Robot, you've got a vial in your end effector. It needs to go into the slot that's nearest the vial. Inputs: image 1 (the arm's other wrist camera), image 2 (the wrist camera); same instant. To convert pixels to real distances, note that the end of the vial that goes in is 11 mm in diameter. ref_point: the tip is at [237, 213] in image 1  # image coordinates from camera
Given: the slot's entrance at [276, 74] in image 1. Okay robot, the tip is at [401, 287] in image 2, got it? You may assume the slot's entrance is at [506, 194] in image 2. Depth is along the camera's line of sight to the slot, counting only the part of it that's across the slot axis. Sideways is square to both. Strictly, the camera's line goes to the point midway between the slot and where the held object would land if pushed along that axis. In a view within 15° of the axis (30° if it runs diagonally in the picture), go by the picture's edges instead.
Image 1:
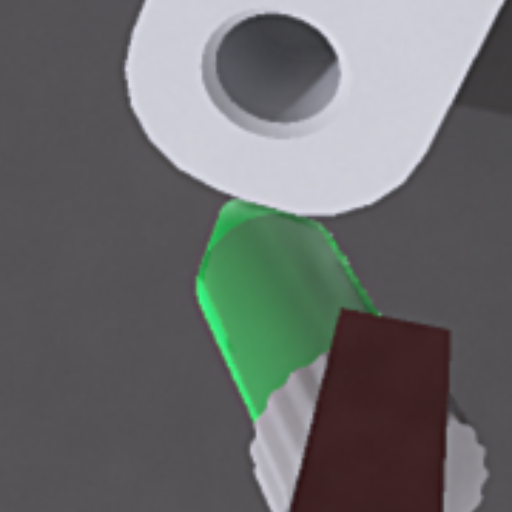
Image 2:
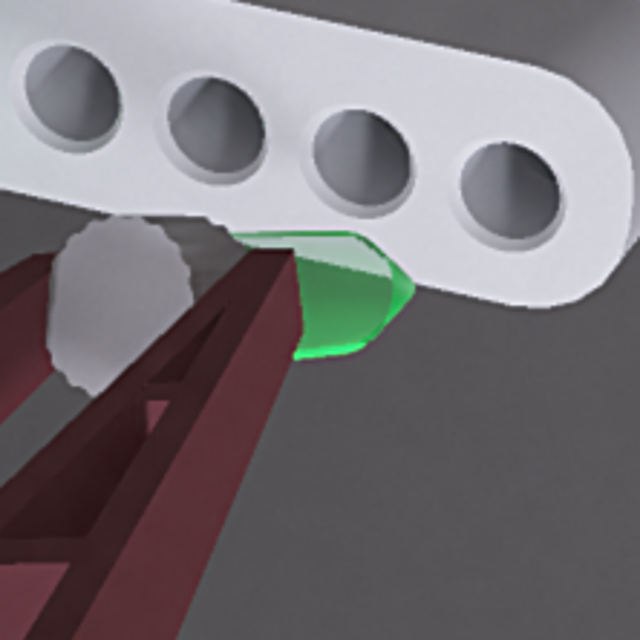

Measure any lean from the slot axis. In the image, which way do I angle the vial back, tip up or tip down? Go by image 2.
Tip up

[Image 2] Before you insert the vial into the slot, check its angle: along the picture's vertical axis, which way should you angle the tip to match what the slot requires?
Up

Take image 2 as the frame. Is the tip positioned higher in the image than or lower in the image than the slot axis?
Higher

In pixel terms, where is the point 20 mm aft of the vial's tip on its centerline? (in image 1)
[307, 347]

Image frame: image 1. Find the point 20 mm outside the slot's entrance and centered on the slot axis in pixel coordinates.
[235, 186]

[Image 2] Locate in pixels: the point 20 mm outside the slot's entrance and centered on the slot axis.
[423, 277]

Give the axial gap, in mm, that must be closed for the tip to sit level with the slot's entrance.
24 mm

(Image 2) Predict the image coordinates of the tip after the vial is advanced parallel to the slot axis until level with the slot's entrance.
[504, 187]

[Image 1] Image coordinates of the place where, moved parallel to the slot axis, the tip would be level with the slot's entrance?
[286, 75]
